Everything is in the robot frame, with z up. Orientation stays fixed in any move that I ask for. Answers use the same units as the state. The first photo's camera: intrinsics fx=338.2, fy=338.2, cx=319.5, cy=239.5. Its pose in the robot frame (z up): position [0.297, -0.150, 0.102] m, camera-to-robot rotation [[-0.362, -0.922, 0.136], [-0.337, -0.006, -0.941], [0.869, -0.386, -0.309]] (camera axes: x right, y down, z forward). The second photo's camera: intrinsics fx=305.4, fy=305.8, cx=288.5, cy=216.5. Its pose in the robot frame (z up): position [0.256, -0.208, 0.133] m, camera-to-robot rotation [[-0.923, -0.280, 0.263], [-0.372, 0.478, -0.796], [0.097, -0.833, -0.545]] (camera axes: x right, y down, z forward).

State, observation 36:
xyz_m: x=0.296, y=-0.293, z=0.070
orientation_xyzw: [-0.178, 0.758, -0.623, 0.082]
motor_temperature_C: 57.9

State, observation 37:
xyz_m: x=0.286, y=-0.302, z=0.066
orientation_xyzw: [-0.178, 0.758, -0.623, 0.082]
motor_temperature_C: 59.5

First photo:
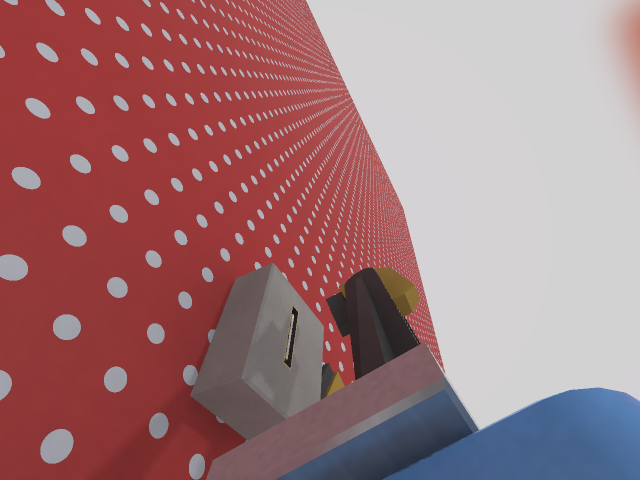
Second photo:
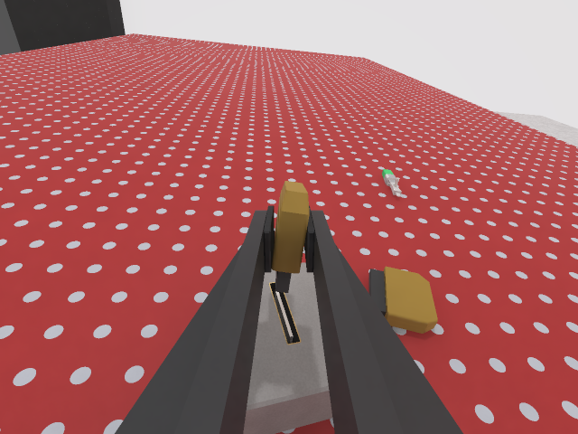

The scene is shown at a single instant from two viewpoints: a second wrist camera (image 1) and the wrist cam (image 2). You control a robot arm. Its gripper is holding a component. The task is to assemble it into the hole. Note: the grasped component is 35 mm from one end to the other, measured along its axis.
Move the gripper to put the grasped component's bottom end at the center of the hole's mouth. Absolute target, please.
x=0.284, y=-0.305, z=0.042

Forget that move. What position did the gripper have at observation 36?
x=0.296, y=-0.293, z=0.070
